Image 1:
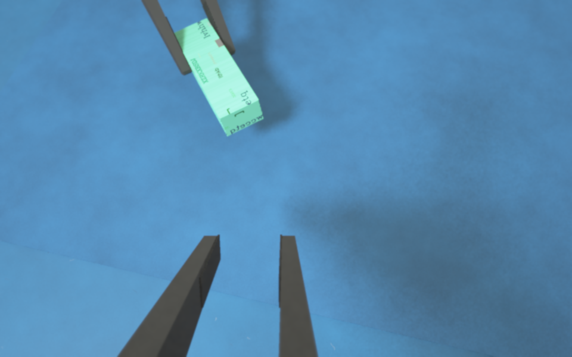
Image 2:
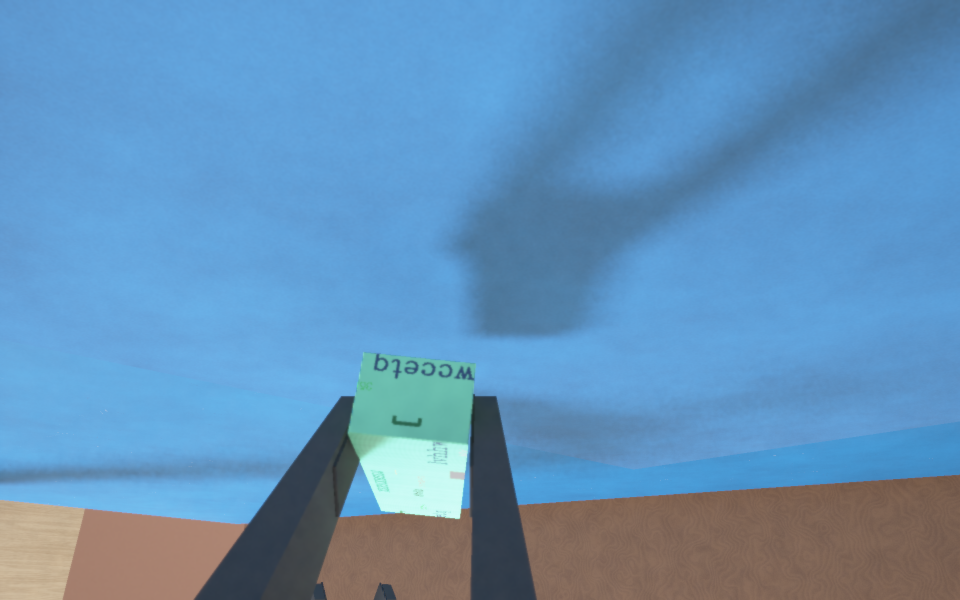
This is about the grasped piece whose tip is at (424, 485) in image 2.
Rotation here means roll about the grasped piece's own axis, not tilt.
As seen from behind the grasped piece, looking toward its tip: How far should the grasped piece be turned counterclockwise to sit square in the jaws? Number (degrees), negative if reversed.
5
